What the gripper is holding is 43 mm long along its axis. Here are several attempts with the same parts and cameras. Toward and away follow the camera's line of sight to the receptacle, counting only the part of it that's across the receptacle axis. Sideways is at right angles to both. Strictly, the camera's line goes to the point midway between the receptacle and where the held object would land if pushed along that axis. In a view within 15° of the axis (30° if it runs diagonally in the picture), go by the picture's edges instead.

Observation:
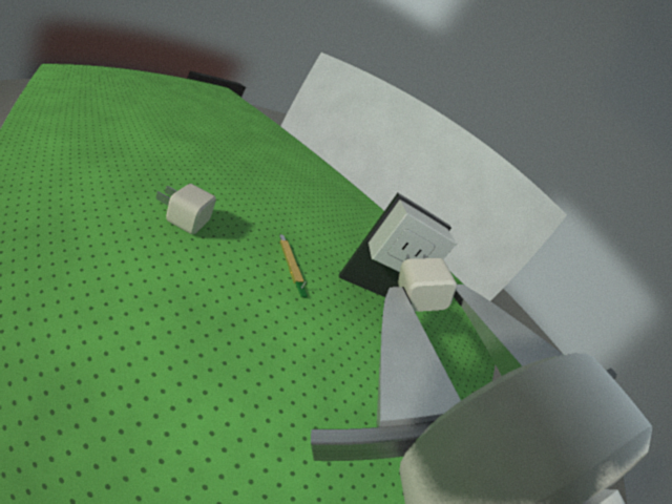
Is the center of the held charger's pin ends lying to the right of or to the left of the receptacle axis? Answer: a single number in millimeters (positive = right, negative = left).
0.2

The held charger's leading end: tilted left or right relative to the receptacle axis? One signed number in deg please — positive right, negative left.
0

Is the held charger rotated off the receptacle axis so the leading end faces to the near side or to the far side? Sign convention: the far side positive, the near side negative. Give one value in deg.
0

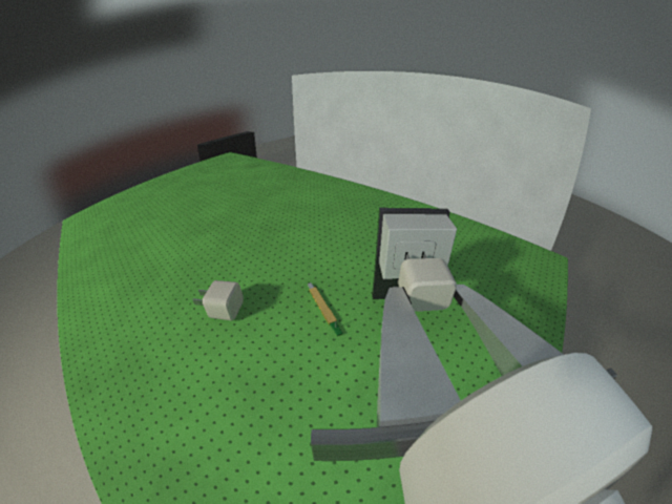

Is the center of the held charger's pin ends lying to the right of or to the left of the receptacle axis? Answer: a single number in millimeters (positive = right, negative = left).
0.0

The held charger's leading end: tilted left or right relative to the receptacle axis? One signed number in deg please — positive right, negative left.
0

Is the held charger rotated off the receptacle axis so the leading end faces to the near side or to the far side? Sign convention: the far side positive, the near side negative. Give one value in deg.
0

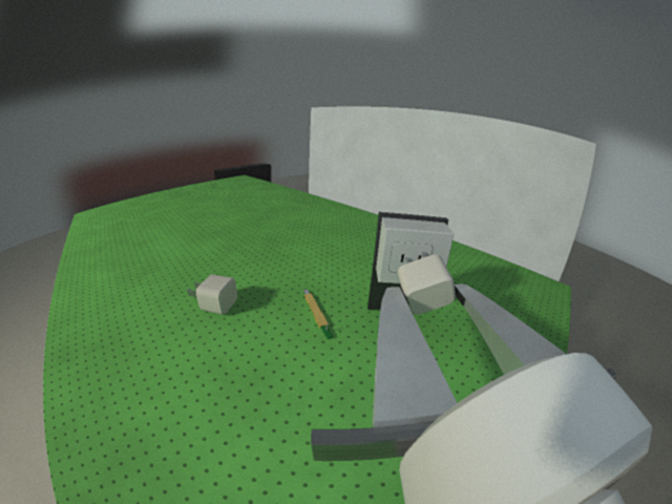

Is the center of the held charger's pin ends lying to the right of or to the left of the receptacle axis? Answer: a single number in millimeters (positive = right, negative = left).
3.4

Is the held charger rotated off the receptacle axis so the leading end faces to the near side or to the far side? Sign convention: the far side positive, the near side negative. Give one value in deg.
-9

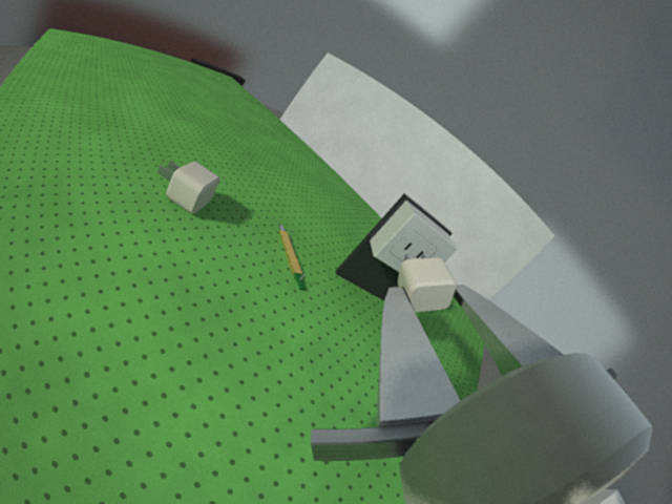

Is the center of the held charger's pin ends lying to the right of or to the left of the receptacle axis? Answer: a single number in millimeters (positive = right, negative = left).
-2.1

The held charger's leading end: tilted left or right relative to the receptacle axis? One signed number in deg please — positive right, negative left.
-1

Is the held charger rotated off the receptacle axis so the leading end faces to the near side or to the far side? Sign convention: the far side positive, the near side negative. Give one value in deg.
-2

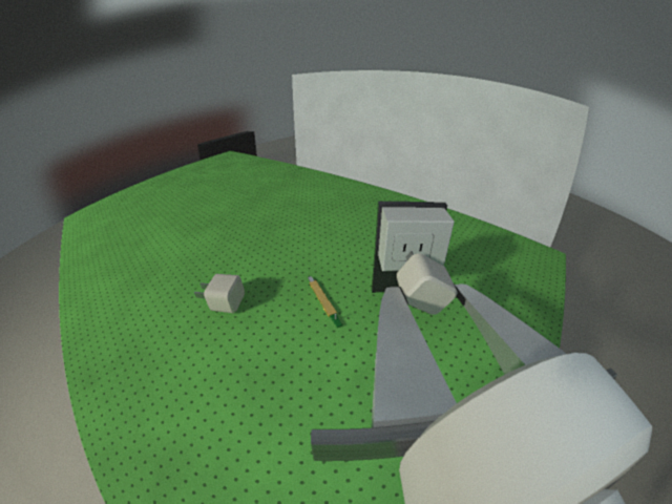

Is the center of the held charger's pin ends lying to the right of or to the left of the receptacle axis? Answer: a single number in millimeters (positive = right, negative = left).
-1.1

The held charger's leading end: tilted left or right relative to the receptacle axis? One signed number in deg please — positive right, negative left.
0

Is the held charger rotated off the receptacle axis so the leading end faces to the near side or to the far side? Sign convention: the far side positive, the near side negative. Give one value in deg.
0
